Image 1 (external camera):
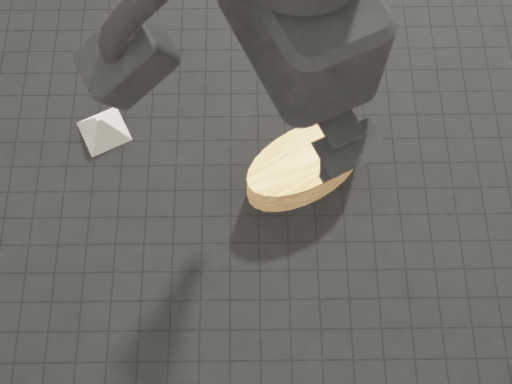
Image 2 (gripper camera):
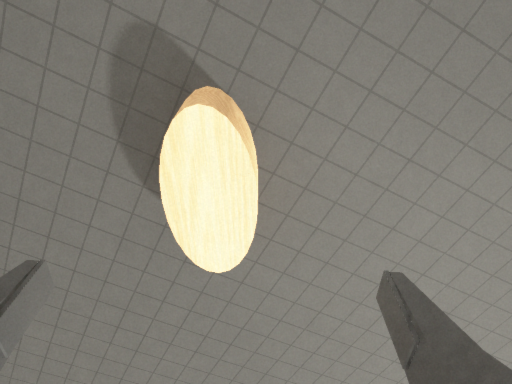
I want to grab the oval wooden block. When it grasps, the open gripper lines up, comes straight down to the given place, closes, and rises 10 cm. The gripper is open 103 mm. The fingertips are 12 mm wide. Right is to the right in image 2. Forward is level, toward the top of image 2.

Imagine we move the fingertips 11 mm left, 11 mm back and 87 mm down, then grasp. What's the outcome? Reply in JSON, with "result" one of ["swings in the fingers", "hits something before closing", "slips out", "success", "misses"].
{"result": "success"}
